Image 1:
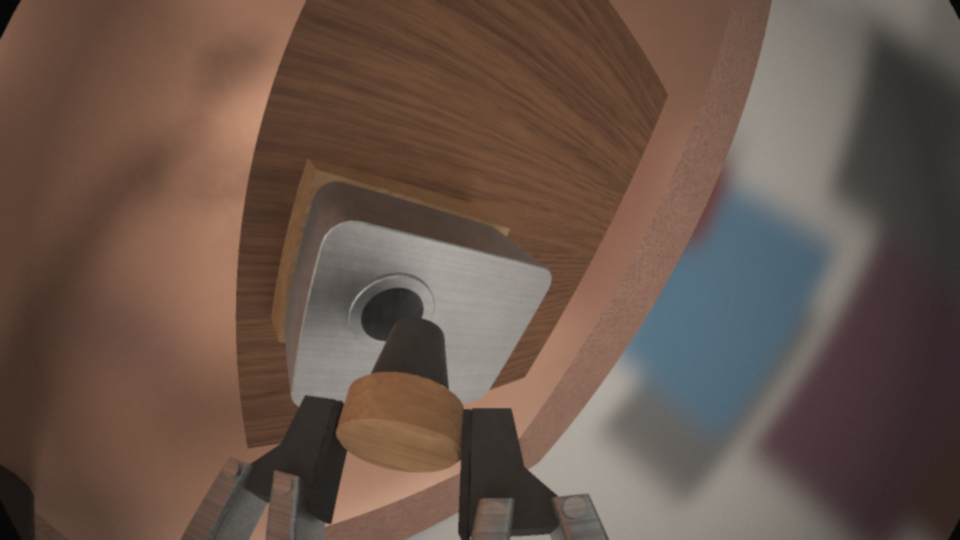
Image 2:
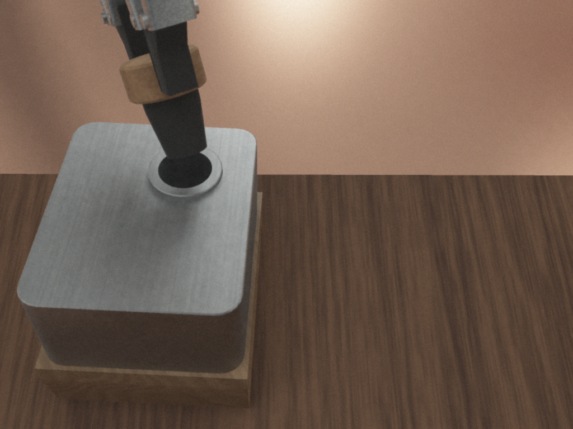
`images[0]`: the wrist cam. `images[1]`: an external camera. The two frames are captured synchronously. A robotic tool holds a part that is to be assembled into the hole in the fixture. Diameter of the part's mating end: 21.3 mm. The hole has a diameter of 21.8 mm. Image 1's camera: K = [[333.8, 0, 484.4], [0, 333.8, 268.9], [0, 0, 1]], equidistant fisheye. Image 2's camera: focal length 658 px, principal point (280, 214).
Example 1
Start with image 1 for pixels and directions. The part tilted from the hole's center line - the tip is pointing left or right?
Right
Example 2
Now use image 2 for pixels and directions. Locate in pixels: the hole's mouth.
(185, 168)
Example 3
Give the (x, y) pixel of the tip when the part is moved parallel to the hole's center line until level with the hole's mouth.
(189, 174)
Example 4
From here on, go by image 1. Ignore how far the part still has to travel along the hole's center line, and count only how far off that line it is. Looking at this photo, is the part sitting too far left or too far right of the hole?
It's sitting too far right.
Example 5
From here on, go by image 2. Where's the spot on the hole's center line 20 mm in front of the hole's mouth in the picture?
(180, 131)
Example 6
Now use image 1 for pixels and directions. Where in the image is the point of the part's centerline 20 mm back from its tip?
(407, 392)
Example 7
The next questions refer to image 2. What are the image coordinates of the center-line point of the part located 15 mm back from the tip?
(175, 114)
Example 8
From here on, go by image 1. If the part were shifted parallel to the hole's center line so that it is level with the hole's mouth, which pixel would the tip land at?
(404, 311)
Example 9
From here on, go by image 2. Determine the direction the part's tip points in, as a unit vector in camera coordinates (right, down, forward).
[0.23, 0.89, 0.38]
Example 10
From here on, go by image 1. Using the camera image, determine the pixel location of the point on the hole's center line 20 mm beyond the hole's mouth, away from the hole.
(413, 357)
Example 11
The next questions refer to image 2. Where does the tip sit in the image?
(187, 151)
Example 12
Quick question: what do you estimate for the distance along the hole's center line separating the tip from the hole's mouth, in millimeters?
13.1
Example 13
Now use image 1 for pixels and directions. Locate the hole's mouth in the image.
(393, 315)
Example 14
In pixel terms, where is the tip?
(418, 336)
